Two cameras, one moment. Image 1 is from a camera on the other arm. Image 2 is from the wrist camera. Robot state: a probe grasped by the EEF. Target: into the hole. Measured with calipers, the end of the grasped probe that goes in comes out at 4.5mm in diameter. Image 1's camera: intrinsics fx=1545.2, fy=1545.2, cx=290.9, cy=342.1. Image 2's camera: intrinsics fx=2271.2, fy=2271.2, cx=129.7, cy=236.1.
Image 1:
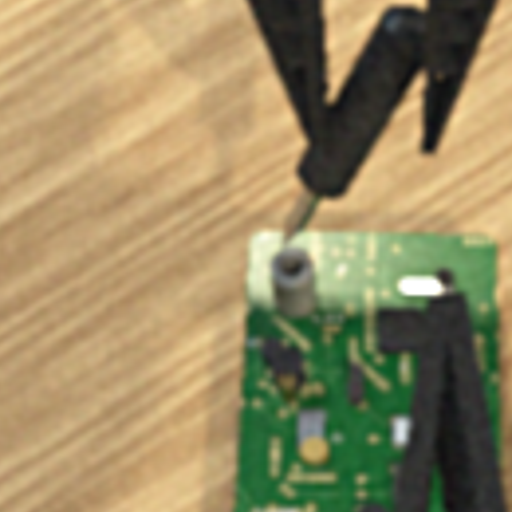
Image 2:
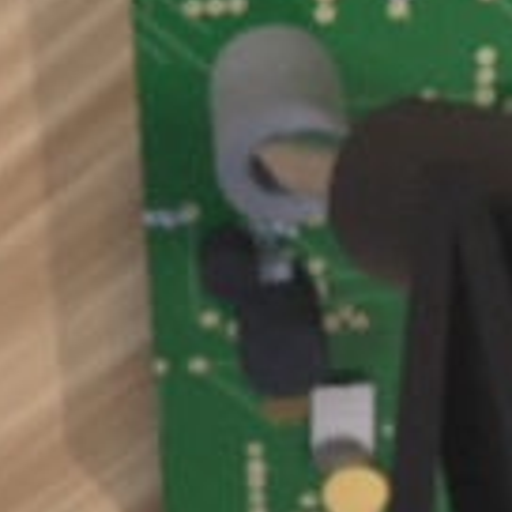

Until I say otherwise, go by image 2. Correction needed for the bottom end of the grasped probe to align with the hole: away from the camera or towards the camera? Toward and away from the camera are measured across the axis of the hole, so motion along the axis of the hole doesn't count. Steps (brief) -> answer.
Image 2: tip at [258, 148], hole at [286, 167]
Image 1: tip at [282, 246], hole at [292, 265]
Let g be the gap along the axis, d the offset away from image 2's camera, and s the offset to the right in image 2
s ≈ -1.7 mm
In image 2 it looks -1.5 mm out along the axis: 0.47 g + 0.88 d + 0.01 s = -1.5
In image 1 it looks 4.2 mm out along the axis: 0.49 g - 0.87 d - 0.03 s = 4.2
Solving: g = 2.8 mm, d = -3.2 mm
So: away
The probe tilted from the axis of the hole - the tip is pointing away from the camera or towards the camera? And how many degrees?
away, 15°
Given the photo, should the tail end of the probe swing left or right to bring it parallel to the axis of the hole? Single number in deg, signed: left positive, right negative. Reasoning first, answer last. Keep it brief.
Tip at [258, 148]
30 mm back along its center line: [507, 217]
If it were straight, that would be at [289, 393]
The difference has a component of 240.0 px right
At about 17.77 px/mm, that's 240.0 / 17.77 = 13.5 mm
Its tail end leans asin(13.5 / 30) = 27° that way, so its tip points left
So: 27
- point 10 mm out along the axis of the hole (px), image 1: [289, 240]
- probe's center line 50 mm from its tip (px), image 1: [390, 61]
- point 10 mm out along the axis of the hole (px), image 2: [296, 238]
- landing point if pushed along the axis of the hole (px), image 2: [256, 130]
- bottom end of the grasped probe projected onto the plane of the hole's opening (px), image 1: [282, 252]
